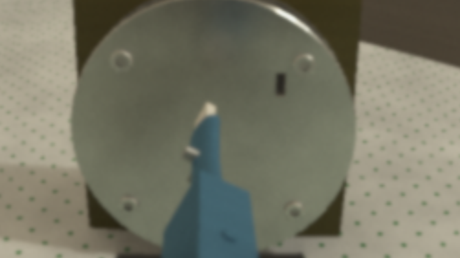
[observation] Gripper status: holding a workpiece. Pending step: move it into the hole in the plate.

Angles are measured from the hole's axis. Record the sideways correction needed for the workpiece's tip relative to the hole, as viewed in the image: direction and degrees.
Right, 4°

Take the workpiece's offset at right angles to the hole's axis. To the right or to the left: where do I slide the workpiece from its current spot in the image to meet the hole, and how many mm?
To the right, 20 mm

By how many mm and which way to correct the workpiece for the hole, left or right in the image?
20 mm right

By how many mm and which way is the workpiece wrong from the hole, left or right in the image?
20 mm left

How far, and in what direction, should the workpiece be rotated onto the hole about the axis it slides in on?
27 degrees counterclockwise
